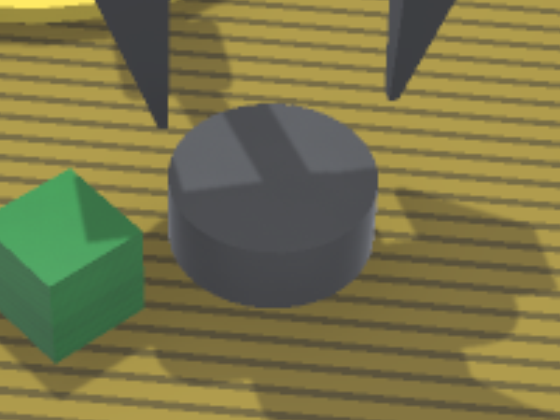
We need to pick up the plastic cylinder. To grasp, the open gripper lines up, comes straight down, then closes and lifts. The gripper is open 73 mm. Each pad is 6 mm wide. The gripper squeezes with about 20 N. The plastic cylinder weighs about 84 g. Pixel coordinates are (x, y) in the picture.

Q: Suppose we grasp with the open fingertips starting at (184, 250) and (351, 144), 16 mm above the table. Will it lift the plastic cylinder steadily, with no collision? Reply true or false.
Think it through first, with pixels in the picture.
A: Way in: clear.
The fingers overlap it by 10 mm from their tips.
Width at the pads: 67 mm
Once gripped, the pads press on it head-on.
Weight: about 84 g
Center of mass: (272, 204), 2 mm horizontally from the middle of where it's gripped
The pads can hold that.
Answer: true
